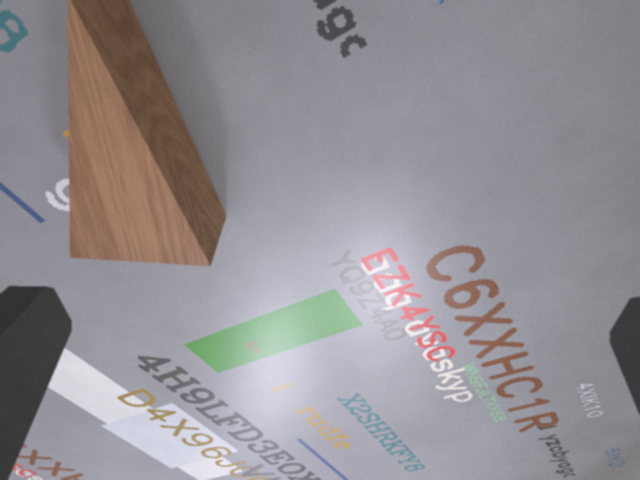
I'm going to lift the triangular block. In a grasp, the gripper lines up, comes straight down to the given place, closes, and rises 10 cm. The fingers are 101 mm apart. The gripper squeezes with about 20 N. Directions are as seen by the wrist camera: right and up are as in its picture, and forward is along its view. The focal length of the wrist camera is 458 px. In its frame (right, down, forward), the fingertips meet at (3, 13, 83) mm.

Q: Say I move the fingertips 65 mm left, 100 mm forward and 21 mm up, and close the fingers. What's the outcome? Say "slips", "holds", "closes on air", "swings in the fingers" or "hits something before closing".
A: holds
